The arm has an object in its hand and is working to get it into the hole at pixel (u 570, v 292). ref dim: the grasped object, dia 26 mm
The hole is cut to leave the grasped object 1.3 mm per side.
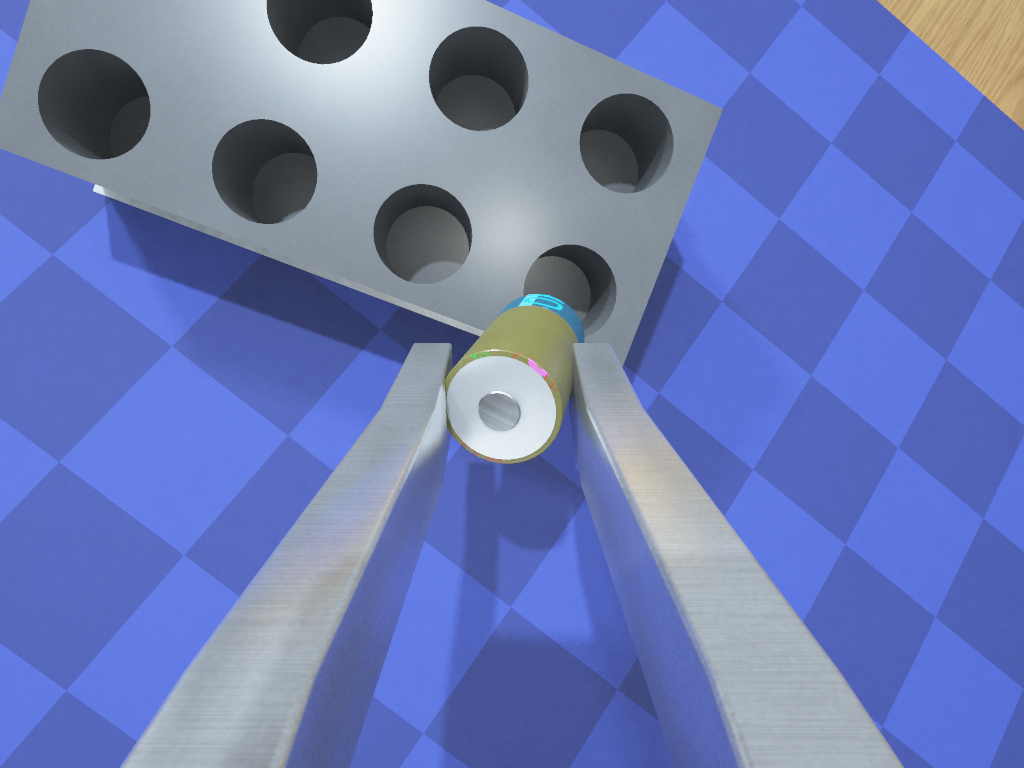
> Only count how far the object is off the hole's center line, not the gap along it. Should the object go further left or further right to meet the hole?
right
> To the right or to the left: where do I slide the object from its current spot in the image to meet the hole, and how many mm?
To the right, 11 mm
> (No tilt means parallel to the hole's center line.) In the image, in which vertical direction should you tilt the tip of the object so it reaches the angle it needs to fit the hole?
Down
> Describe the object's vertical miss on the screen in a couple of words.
Too far down
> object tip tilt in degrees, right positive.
17
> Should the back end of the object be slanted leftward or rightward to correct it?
It should be slanted rightward.
